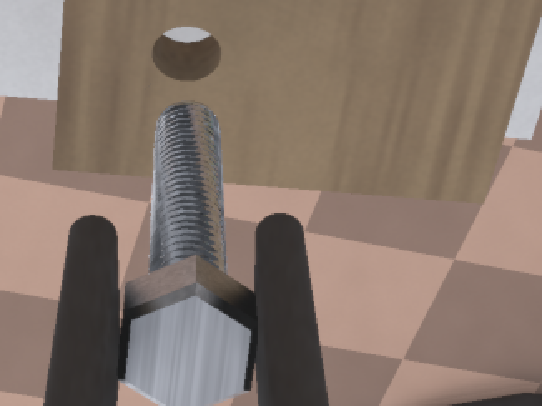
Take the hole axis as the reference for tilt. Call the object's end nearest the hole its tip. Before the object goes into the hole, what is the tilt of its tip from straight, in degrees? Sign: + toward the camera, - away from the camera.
-18°
